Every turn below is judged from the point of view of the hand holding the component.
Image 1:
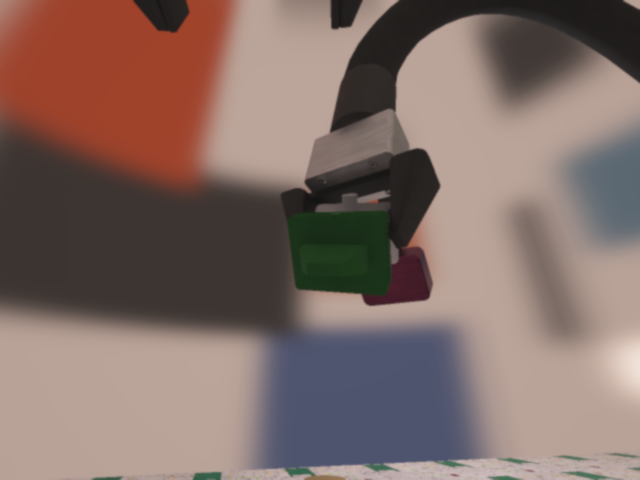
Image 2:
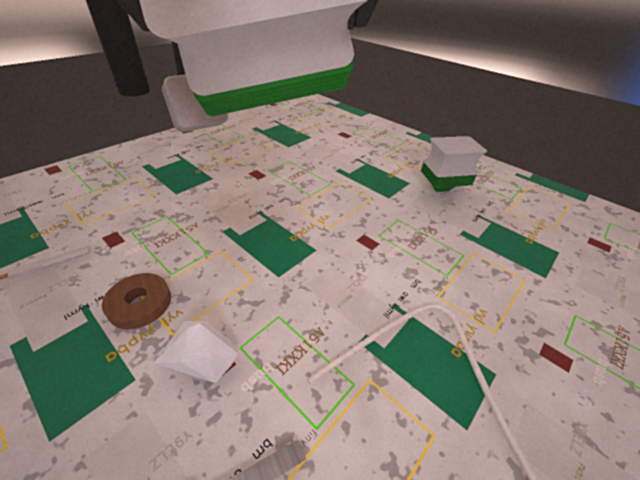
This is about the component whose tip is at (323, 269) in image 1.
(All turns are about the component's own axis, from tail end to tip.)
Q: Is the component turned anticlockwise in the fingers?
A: Yes
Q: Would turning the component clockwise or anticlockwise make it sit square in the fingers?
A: Clockwise
